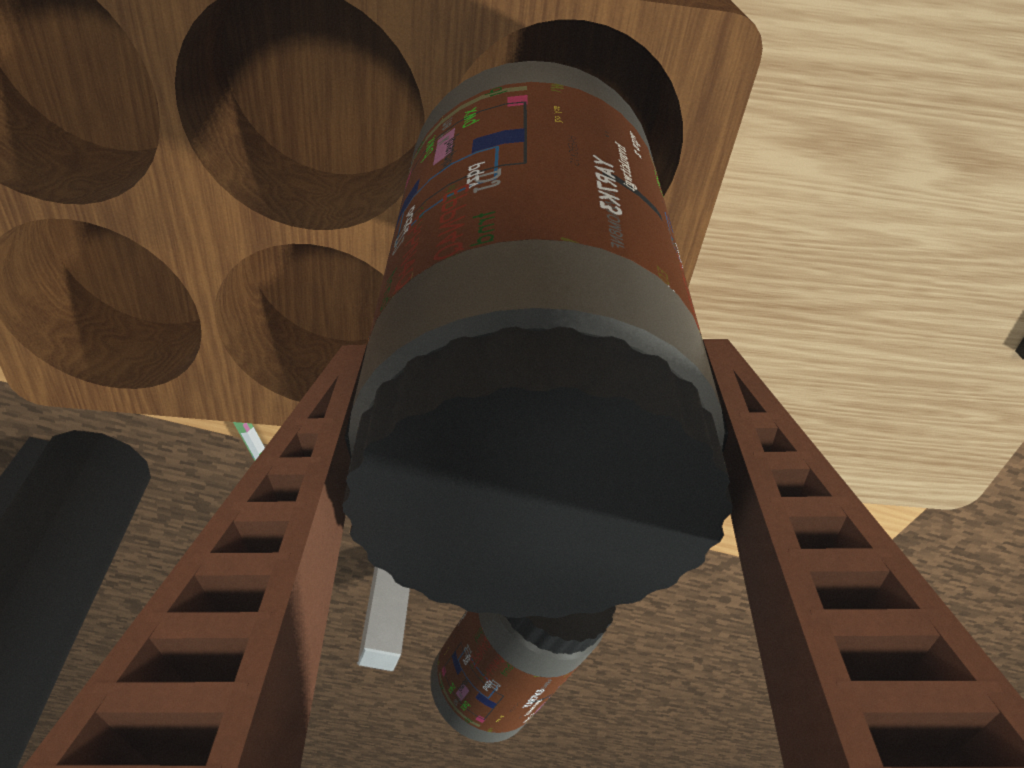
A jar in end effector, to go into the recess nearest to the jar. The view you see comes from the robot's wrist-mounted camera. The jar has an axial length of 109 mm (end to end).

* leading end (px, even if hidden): (531, 180)
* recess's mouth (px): (562, 149)
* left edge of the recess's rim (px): (445, 162)
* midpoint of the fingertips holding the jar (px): (533, 354)
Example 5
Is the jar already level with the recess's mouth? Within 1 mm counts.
no
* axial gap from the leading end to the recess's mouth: 6.9 mm
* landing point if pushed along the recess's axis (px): (530, 169)
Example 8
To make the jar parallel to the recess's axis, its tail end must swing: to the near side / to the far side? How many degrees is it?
near side, 4.0°
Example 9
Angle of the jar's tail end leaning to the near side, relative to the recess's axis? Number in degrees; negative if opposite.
-4.0
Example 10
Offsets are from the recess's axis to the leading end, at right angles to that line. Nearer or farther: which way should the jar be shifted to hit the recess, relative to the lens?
Nearer
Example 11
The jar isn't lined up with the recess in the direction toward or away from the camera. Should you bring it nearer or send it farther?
Nearer
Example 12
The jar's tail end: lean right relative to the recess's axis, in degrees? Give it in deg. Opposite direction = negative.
-1.0
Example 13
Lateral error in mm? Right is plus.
-8.9 mm
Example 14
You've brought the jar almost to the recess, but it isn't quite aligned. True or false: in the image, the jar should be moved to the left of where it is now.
False
